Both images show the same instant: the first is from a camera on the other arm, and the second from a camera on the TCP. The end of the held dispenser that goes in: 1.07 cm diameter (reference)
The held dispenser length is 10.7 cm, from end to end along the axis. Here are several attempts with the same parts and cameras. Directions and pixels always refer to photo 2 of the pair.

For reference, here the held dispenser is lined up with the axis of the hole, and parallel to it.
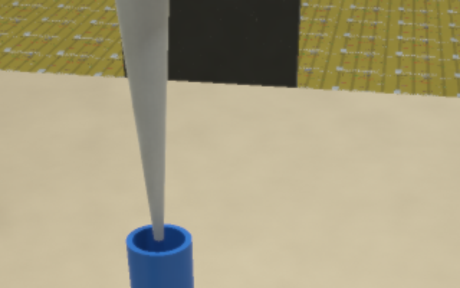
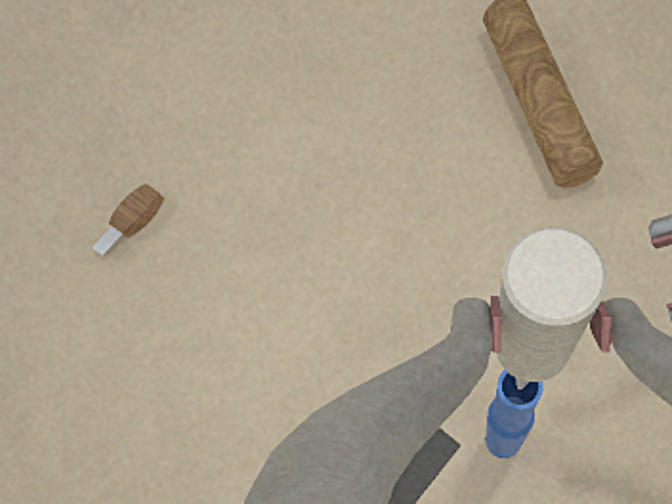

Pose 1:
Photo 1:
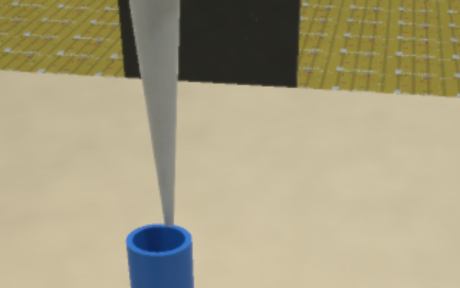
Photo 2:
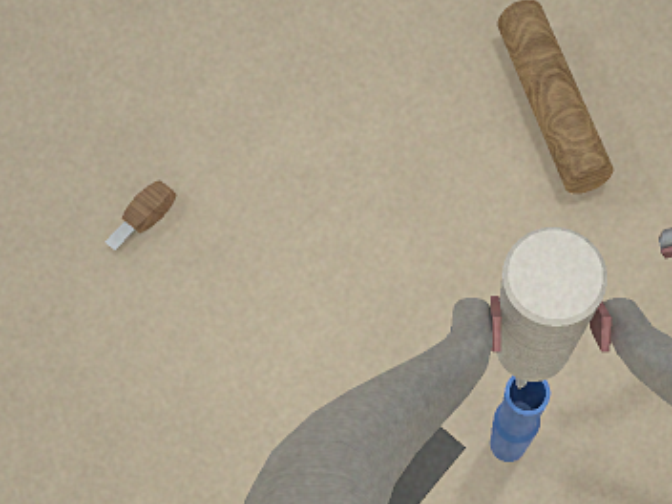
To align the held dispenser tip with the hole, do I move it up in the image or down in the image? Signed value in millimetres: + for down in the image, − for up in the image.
+2

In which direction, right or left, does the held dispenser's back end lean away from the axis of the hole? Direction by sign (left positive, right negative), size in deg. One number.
-0.1
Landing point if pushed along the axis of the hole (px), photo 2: (519, 386)

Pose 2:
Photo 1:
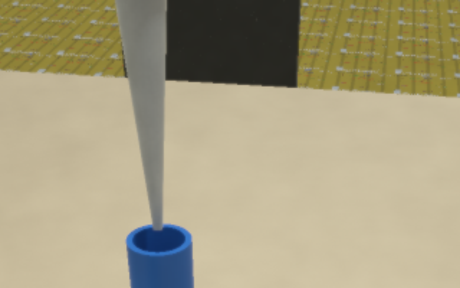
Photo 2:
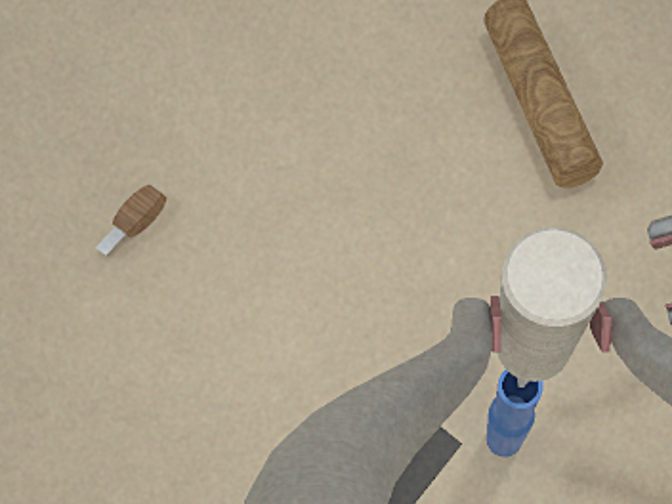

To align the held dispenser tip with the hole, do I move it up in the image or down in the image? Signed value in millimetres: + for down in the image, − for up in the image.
0

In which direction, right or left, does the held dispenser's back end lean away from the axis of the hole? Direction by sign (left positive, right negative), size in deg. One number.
+0.2
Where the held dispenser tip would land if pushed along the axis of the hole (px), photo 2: (521, 385)

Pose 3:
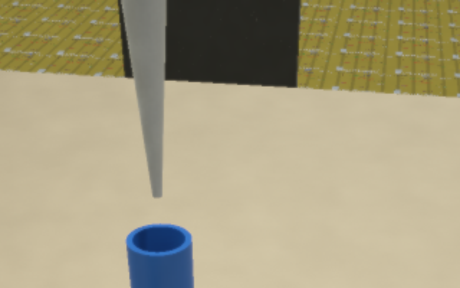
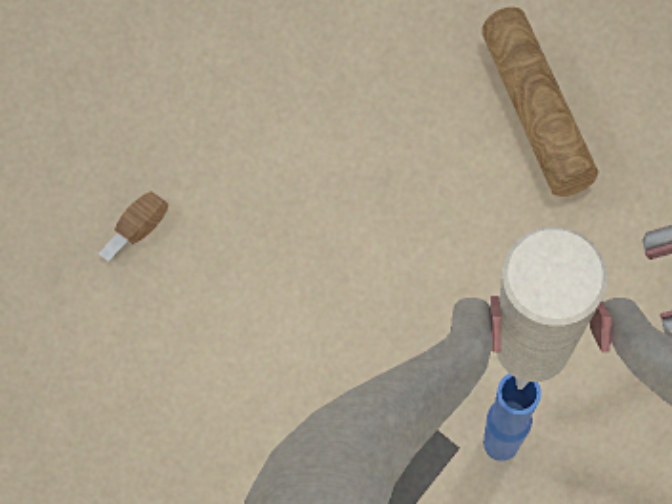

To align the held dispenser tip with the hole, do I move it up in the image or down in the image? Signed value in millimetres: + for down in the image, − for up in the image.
0

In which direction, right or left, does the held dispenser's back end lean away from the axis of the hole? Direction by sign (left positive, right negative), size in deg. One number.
+0.4
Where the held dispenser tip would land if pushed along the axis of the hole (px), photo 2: (518, 391)

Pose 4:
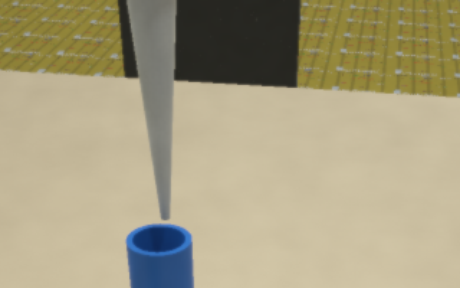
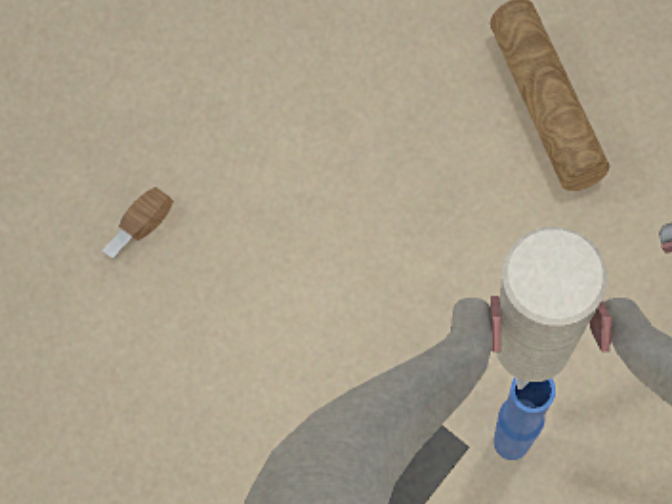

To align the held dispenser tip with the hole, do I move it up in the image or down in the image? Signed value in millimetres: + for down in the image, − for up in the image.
+1

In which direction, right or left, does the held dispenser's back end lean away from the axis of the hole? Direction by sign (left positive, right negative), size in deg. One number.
0.0
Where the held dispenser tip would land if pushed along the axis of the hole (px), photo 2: (519, 387)
